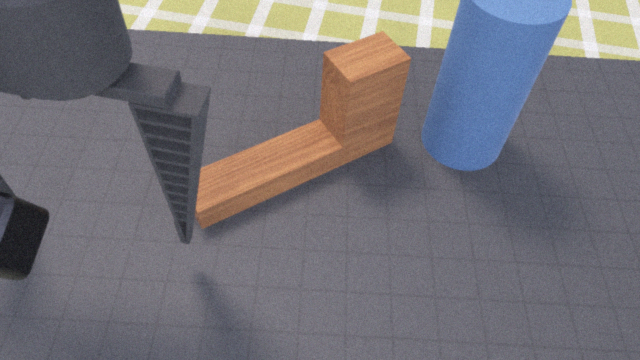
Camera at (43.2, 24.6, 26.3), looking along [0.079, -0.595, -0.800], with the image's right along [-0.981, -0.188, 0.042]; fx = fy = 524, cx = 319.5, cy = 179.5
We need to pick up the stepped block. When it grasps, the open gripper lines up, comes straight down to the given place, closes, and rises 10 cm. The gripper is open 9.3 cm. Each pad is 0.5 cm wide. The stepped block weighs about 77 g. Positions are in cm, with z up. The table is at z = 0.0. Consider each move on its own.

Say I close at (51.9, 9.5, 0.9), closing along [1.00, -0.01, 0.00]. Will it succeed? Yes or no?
No

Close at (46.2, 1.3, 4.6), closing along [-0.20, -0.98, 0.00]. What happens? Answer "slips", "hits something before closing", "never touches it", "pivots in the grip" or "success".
slips

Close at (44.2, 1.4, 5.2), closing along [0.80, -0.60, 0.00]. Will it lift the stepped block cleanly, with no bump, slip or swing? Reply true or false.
true
